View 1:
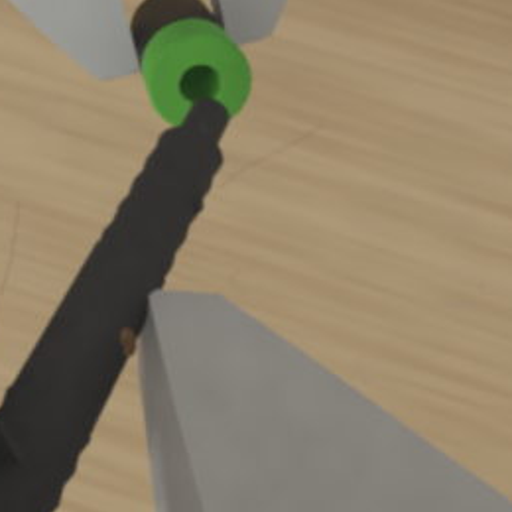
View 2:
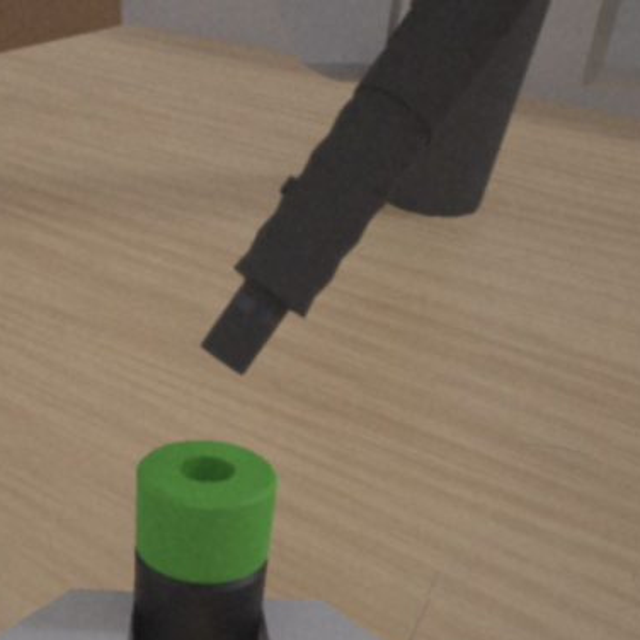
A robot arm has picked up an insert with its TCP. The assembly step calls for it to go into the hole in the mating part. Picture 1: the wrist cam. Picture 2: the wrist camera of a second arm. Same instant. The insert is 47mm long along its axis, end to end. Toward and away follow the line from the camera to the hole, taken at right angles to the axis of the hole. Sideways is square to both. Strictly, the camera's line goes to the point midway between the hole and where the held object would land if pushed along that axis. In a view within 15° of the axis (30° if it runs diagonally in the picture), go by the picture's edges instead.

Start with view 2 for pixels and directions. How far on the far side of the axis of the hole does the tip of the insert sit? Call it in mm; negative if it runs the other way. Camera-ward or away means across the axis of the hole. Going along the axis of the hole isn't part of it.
-0.3
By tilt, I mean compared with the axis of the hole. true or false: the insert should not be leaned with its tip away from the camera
false
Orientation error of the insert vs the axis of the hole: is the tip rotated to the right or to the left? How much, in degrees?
Left, 31 degrees
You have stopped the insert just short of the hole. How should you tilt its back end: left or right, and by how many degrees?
Left, 31°
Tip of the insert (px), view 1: (210, 112)
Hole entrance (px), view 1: (200, 84)
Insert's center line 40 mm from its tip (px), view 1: (22, 461)
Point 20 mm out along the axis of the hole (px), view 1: (237, 156)
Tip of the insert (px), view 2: (221, 360)
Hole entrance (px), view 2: (207, 468)
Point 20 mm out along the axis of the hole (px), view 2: (224, 221)
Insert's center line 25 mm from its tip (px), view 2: (423, 72)
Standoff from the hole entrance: 9.6 mm
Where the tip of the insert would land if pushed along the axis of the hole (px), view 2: (212, 470)
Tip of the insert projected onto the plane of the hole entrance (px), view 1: (195, 82)
